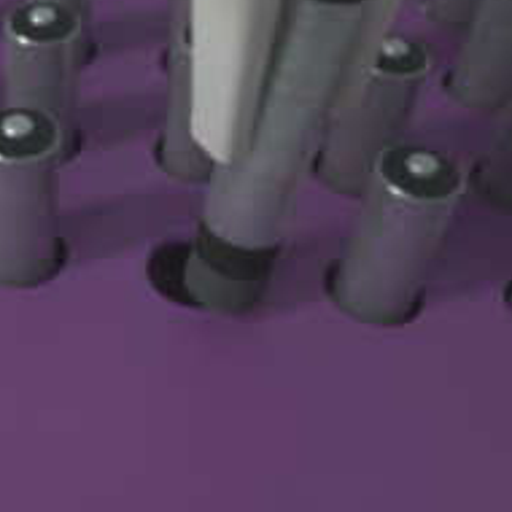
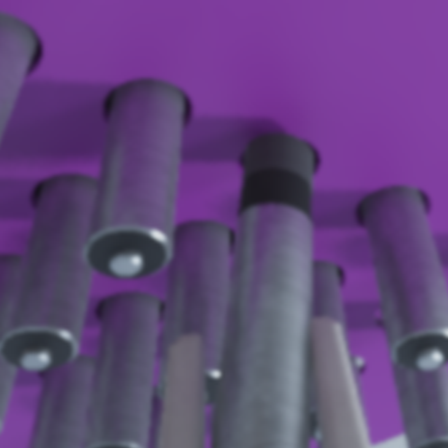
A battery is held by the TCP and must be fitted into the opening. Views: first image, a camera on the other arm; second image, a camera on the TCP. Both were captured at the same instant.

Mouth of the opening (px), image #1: (194, 270)
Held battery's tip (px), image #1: (222, 286)
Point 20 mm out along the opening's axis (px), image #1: (215, 159)
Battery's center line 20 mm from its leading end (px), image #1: (262, 166)
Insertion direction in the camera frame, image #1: [-0.04, 0.71, 0.70]
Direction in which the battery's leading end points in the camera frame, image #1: [-0.14, 0.76, 0.64]
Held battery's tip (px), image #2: (278, 152)
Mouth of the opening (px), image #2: (279, 163)
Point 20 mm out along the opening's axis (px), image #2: (290, 296)
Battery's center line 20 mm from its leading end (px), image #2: (270, 292)
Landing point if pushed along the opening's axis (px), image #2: (277, 140)
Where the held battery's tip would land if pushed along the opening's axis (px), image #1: (220, 297)
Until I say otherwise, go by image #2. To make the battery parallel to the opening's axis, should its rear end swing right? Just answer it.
Yes
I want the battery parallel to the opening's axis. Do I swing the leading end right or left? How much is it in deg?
Left, 7.3°
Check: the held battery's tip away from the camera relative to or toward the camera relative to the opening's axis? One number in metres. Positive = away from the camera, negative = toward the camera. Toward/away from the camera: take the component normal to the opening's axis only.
-0.0056
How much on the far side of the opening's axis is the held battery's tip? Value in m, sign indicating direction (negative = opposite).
-0.0056
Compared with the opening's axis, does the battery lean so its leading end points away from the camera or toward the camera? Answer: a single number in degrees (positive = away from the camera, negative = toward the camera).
-0.9
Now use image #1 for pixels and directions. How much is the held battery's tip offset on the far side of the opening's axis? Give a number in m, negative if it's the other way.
-0.0039
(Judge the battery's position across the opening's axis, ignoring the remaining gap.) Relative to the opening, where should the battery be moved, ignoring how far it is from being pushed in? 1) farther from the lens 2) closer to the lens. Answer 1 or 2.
1
